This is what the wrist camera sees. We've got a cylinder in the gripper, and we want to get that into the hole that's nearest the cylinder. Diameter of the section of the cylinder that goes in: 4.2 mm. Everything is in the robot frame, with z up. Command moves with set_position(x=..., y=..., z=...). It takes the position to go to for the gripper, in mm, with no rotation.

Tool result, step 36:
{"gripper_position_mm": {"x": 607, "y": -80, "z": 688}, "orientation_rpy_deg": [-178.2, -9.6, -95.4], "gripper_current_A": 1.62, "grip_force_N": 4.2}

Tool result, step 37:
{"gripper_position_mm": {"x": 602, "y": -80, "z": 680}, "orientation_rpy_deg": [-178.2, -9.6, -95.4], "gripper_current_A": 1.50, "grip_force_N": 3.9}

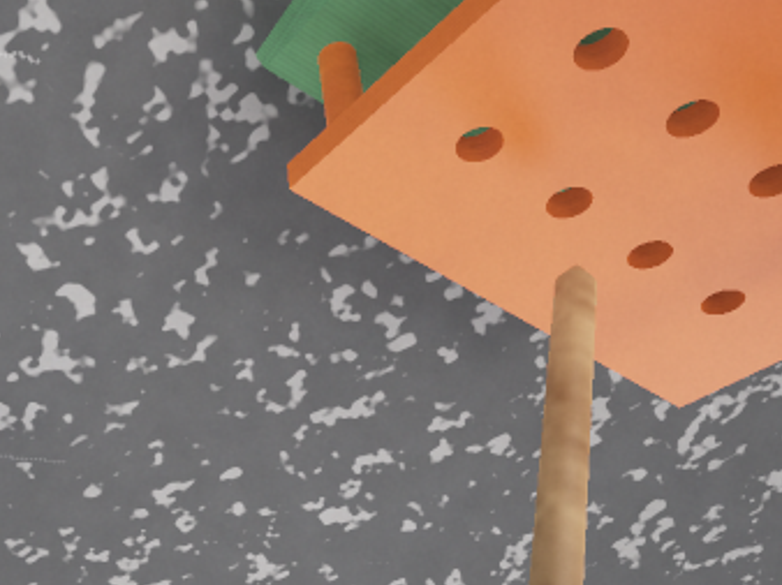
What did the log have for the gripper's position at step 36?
{"x": 607, "y": -80, "z": 688}
